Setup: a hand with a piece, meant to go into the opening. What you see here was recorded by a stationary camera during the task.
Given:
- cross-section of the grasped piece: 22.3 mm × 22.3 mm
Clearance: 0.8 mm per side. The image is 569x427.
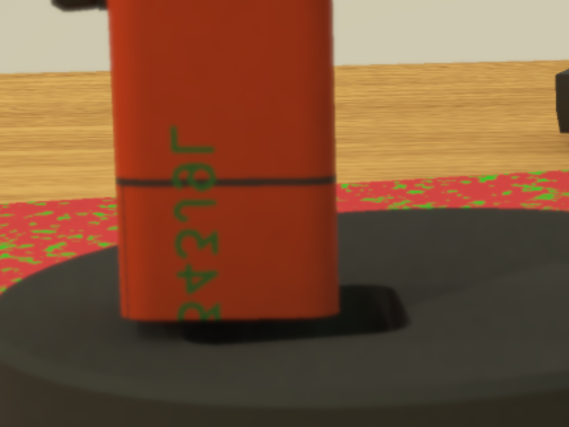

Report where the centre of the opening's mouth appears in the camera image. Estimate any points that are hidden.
[292, 313]

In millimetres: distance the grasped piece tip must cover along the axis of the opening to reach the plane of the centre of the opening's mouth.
1 mm

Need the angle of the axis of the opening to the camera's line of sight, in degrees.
77°

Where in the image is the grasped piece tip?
[231, 302]

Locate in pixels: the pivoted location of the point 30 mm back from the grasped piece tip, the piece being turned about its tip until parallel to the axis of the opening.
[208, 15]

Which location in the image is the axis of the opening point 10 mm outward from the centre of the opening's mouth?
[286, 220]

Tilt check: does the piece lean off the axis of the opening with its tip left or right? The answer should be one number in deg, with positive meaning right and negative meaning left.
-3

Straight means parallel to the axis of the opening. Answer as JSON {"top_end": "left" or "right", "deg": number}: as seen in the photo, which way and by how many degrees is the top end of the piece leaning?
{"top_end": "right", "deg": 3}

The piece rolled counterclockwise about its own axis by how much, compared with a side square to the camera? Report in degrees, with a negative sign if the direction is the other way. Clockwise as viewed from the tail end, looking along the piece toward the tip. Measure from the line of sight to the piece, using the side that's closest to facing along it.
-1

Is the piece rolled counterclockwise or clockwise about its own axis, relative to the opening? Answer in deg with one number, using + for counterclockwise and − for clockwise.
-2

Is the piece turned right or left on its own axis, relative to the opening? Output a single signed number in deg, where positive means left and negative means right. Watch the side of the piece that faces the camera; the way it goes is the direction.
2

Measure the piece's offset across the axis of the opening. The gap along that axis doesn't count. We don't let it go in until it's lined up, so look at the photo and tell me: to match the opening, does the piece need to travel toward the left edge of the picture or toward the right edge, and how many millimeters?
Toward the right edge, 6 mm

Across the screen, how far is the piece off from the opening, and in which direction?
6 mm to the left

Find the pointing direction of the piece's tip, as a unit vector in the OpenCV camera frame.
[0.00, 0.97, 0.25]

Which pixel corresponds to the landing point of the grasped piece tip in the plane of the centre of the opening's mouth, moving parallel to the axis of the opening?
[232, 315]

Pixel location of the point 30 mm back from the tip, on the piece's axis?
[222, 14]

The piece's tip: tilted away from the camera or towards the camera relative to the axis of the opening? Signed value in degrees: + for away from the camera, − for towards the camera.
-4

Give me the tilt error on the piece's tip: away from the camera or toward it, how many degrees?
Toward the camera, 4°
